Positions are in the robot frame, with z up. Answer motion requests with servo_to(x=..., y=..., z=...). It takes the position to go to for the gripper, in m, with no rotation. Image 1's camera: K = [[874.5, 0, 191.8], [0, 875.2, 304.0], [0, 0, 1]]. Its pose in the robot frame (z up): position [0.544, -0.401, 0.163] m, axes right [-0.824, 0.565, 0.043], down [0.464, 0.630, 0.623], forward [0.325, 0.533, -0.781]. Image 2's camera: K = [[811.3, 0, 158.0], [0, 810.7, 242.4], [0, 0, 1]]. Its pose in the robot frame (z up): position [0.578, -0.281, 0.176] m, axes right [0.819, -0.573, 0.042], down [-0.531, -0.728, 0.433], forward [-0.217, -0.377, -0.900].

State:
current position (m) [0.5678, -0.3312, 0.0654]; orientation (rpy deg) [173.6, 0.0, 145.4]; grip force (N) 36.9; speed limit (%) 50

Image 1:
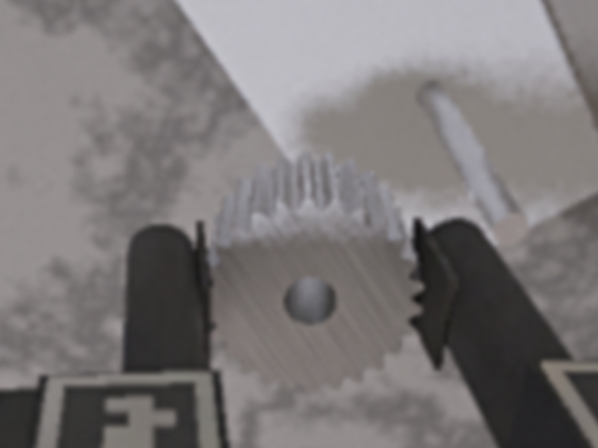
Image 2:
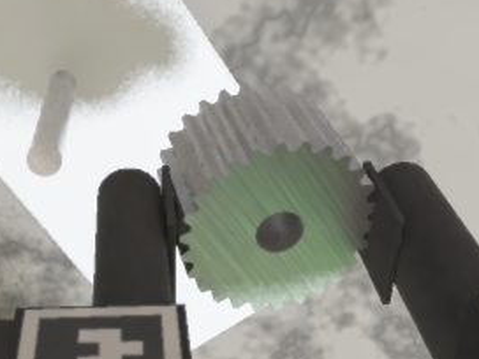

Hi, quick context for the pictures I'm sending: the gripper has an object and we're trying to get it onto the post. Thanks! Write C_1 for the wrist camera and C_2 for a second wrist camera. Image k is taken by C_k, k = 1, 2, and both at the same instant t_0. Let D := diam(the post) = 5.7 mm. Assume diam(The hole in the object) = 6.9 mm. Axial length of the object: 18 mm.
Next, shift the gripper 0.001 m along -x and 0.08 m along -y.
servo_to(x=0.5668, y=-0.4112, z=0.0654)

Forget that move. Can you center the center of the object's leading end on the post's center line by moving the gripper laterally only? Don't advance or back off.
servo_to(x=0.5421, y=-0.3128, z=0.0654)
